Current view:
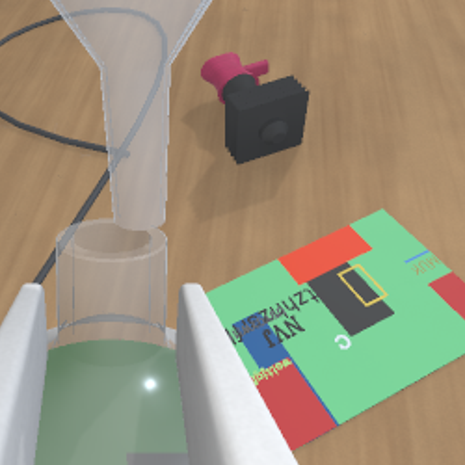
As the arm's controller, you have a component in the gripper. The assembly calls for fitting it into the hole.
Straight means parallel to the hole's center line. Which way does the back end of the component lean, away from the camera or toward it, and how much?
Toward the camera, 6 degrees.

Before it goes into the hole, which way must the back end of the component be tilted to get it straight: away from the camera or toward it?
The back end must be tilted 6° away from the camera.

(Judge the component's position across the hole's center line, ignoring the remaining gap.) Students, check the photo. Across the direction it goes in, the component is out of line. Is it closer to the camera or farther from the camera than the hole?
Closer

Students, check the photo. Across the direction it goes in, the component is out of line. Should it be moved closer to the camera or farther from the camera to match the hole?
Farther

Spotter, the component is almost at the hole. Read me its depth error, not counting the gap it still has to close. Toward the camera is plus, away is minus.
+5 mm

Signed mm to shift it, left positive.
5 mm

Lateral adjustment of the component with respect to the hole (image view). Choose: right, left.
Left

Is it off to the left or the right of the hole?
right

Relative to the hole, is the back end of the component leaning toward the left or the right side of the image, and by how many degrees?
Toward the left side, 2 degrees

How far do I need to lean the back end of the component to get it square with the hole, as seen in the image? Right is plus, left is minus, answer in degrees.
2°
